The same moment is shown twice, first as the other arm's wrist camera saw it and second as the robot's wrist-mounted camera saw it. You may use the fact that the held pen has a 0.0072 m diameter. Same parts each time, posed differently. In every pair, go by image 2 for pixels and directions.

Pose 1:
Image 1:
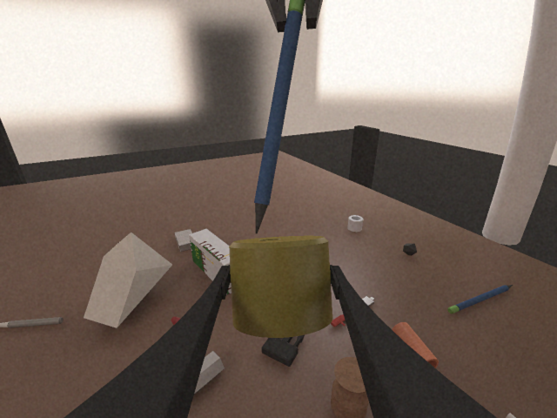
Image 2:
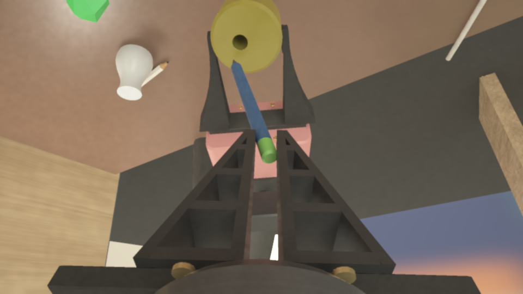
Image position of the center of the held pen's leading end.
[233, 60]
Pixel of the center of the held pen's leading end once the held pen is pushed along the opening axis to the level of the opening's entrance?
[233, 58]

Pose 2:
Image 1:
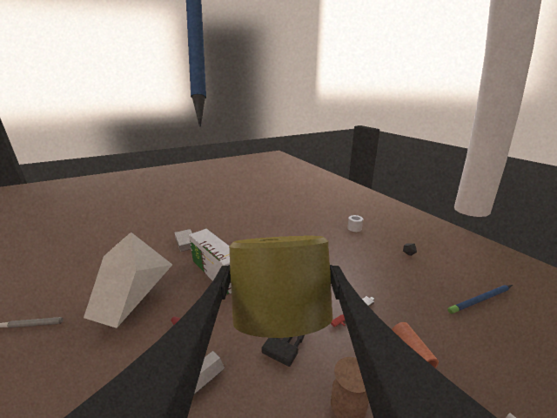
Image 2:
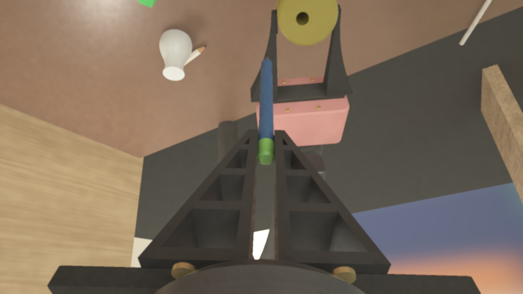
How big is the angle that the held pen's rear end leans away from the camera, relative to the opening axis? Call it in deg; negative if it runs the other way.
1
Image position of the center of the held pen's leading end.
[266, 56]
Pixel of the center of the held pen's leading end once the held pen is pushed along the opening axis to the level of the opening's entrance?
[267, 32]

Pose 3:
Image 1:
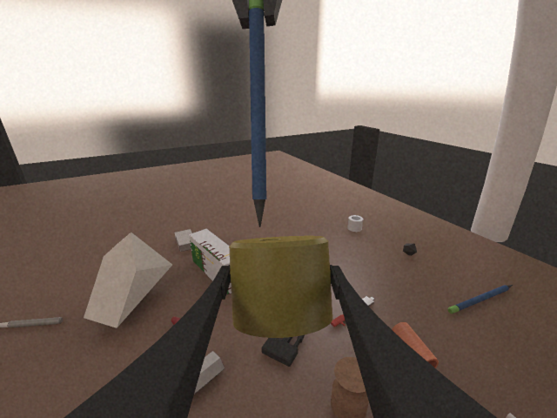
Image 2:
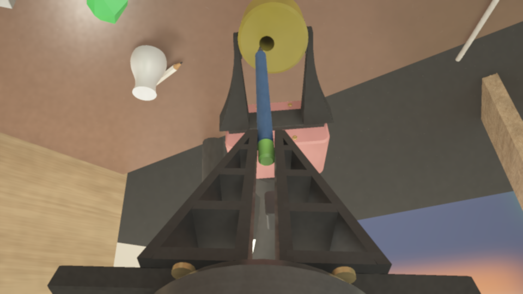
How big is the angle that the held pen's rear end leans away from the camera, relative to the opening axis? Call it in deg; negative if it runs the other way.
6
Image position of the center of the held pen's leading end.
[260, 46]
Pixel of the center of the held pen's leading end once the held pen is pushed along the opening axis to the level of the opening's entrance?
[260, 43]

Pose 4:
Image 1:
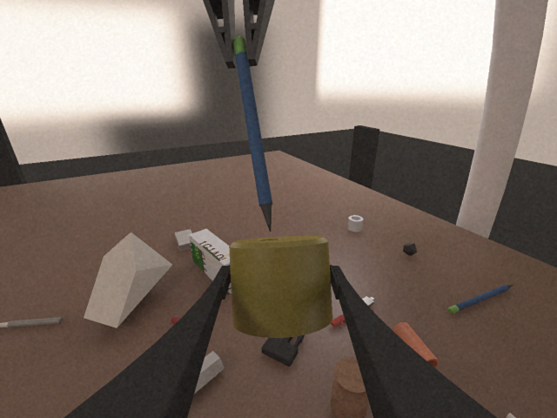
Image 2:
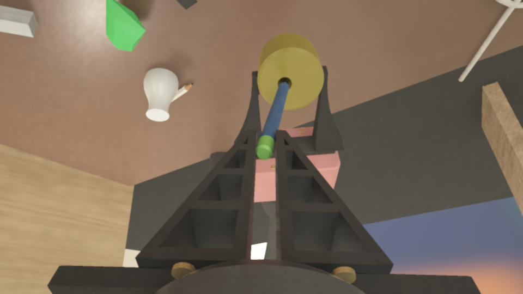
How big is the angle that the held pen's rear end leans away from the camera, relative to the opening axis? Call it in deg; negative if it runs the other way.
-9
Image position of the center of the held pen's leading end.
[285, 82]
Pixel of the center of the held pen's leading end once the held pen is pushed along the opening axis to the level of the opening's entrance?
[285, 80]

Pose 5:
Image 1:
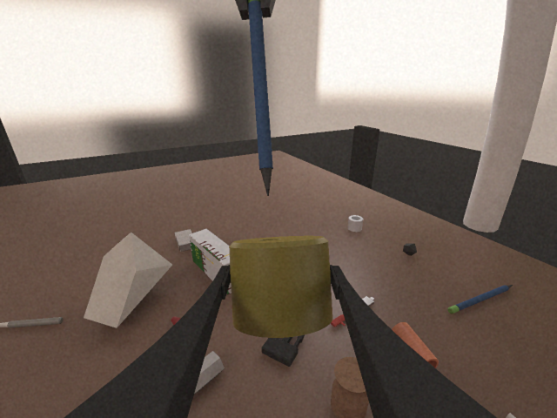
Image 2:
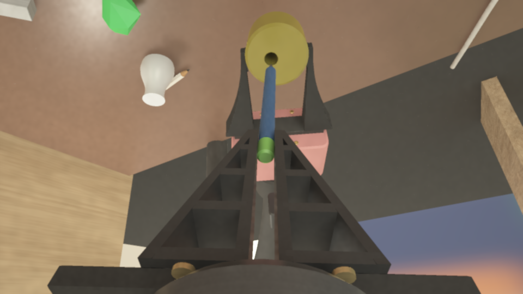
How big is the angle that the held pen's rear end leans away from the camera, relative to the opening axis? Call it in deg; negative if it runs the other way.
-1
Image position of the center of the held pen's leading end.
[271, 64]
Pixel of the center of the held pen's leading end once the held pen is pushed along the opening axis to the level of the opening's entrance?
[271, 54]
